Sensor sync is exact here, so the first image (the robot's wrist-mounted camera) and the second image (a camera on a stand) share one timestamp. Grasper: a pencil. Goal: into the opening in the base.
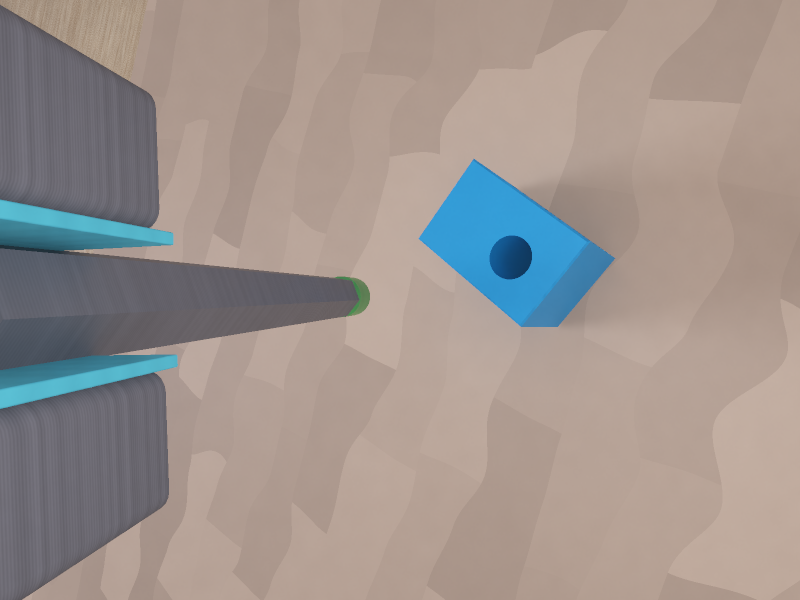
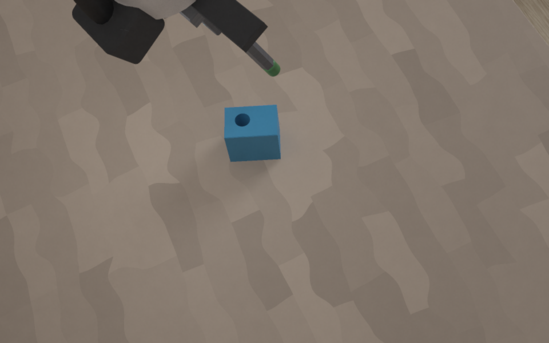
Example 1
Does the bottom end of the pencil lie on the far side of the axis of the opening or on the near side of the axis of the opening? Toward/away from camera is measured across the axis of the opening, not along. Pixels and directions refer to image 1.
Far side
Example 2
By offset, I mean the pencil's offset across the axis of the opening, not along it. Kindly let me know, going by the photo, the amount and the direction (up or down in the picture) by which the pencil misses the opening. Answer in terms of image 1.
Down, 16.4 mm
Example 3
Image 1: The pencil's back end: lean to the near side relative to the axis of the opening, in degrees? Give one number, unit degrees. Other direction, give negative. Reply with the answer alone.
22
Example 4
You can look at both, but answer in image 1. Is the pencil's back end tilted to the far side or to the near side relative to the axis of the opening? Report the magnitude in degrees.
Near side, 22°
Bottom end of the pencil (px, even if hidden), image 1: [352, 296]
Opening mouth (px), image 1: [510, 257]
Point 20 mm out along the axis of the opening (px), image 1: [478, 246]
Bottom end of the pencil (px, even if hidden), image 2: [274, 70]
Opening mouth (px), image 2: [242, 119]
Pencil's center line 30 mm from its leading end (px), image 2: [257, 53]
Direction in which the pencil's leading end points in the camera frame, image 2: [0.38, 0.24, 0.89]
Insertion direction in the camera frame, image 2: [0.07, 0.46, 0.88]
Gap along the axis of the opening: 11.6 mm
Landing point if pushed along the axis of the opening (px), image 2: [275, 80]
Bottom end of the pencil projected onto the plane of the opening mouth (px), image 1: [377, 298]
